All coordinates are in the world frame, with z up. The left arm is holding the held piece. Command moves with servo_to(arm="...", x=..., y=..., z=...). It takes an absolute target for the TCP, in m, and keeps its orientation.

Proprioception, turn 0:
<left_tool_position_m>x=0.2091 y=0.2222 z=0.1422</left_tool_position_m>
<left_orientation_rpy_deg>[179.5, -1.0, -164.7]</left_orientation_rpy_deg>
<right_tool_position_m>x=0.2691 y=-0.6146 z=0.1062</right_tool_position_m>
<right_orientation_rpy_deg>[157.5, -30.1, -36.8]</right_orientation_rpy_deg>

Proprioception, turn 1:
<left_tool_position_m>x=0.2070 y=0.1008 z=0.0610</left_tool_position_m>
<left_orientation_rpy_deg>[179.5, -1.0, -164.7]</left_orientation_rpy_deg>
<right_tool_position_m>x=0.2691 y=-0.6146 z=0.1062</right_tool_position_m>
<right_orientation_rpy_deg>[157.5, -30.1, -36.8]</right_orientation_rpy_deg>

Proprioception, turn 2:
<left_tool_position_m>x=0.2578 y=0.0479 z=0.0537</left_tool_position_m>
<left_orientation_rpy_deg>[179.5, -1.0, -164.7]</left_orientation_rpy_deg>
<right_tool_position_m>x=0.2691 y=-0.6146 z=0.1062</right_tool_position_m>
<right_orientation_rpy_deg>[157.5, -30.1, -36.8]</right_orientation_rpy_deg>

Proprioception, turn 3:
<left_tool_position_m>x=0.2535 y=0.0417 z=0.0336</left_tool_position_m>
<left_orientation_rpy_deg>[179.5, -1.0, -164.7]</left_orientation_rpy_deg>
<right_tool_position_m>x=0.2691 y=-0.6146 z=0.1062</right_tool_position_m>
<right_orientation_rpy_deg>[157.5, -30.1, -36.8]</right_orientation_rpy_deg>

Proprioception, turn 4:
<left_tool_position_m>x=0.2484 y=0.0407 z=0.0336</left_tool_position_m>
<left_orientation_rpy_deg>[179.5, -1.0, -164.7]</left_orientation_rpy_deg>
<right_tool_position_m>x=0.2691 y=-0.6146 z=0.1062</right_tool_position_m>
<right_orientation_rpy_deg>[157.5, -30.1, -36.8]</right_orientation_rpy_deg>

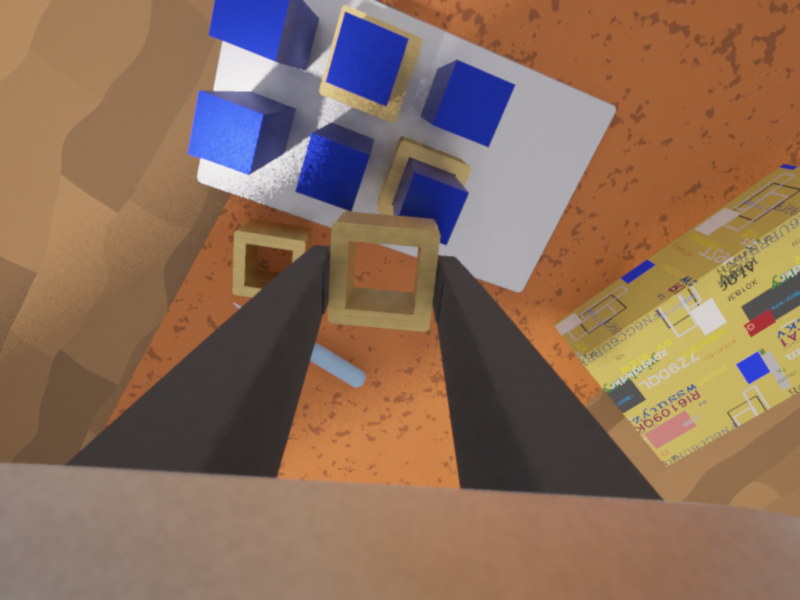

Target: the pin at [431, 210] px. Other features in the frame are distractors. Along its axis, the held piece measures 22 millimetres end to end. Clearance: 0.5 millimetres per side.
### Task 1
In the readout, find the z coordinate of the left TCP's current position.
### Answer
0.0336 m
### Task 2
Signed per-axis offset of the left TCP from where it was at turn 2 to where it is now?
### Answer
x=-0.0094 y=-0.0072 z=-0.0201
